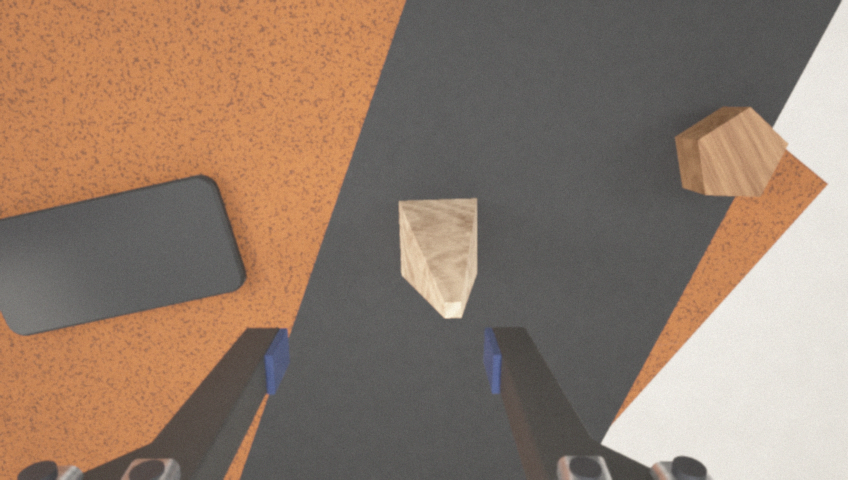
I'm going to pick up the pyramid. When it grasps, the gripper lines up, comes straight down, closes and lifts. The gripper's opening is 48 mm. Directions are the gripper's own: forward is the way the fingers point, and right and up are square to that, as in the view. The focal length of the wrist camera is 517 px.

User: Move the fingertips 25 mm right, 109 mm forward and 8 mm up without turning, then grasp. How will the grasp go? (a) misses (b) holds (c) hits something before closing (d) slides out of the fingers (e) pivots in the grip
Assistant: a

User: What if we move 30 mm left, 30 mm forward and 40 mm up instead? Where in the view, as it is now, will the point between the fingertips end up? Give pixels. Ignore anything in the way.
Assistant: (283, 168)

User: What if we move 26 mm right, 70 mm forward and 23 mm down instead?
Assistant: (462, 316)
